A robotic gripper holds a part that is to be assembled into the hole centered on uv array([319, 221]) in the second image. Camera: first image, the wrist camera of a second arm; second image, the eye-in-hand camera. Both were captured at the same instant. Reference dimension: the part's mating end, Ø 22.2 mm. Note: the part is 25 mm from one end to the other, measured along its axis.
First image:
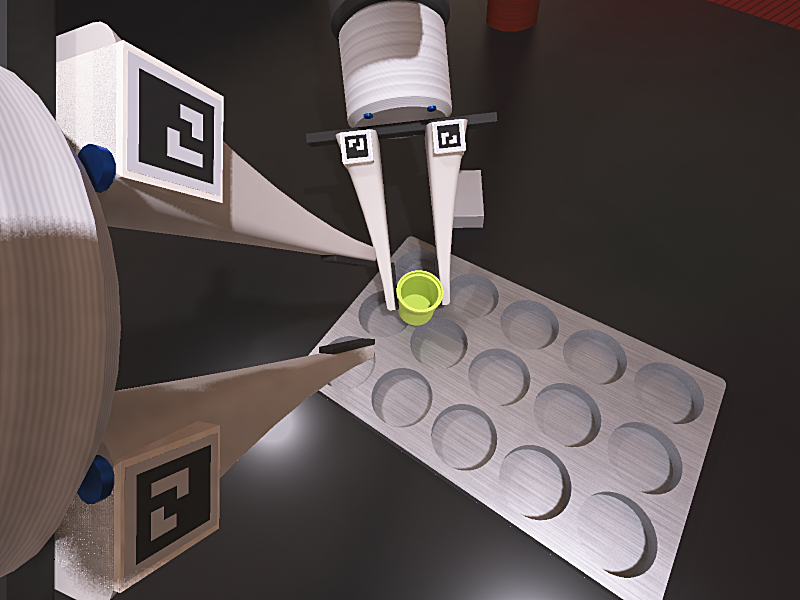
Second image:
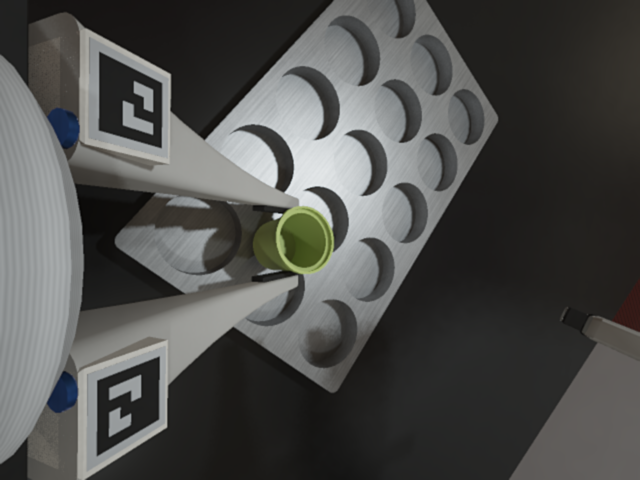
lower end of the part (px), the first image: (415, 309)
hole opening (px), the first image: (438, 342)
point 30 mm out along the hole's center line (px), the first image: (438, 317)
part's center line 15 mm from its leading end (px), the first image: (418, 298)
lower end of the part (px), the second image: (275, 245)
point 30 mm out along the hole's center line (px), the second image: (354, 220)
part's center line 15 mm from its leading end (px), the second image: (293, 242)
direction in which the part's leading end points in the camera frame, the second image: [-0.59, 0.11, 0.80]
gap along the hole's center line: 2.2 mm
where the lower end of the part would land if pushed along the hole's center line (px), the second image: (273, 245)
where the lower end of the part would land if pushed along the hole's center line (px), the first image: (415, 311)
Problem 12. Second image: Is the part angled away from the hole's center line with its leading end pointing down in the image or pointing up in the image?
down
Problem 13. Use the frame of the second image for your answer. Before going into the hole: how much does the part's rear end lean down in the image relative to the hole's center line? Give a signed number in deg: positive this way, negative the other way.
-8
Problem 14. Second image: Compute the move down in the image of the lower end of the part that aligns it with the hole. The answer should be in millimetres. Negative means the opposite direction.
-11.9
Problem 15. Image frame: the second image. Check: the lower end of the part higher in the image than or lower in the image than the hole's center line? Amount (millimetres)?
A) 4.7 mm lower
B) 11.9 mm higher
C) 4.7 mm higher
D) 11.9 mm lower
D
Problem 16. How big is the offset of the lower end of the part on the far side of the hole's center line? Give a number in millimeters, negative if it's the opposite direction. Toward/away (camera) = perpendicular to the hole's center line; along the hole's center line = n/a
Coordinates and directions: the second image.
-23.7
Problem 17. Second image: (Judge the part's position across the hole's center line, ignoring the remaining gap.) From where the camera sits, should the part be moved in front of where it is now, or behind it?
behind
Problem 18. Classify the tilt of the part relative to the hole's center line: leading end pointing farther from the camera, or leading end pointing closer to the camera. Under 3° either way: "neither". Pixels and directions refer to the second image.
closer
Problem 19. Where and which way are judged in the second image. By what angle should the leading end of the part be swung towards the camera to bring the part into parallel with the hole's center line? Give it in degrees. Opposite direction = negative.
-7
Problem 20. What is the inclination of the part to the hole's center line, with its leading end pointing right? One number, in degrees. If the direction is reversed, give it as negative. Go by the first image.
-8
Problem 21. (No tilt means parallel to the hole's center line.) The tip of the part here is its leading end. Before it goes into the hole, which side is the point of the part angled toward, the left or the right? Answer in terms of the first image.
It's angled toward the left.
